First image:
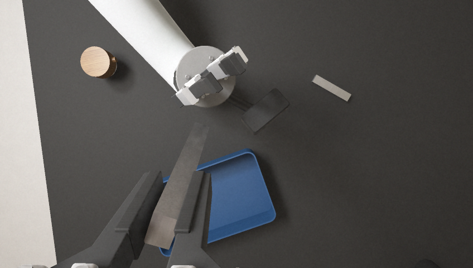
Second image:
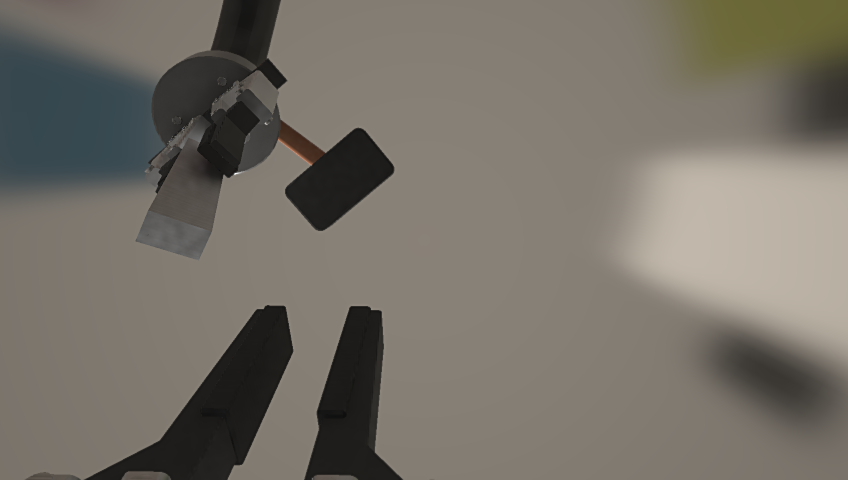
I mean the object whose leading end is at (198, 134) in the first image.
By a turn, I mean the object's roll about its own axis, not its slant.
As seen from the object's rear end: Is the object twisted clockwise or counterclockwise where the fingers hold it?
clockwise
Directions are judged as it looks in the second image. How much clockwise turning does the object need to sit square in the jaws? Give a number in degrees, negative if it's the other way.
22.2
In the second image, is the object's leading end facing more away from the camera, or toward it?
toward
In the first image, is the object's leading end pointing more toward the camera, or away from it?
away
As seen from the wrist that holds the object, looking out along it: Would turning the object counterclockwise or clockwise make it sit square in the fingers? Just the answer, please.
counterclockwise
